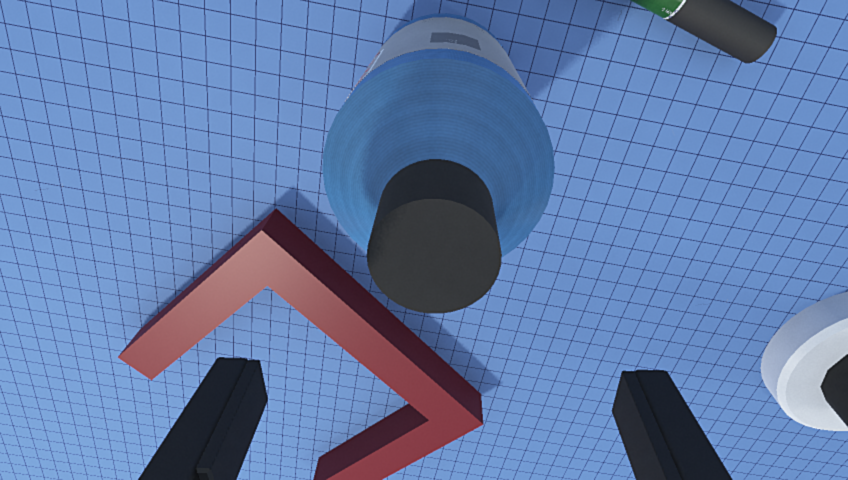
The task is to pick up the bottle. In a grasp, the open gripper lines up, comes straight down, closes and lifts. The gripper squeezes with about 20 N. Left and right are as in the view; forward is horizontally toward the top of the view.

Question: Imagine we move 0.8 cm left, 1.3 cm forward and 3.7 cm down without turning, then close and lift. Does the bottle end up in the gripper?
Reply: Yes.
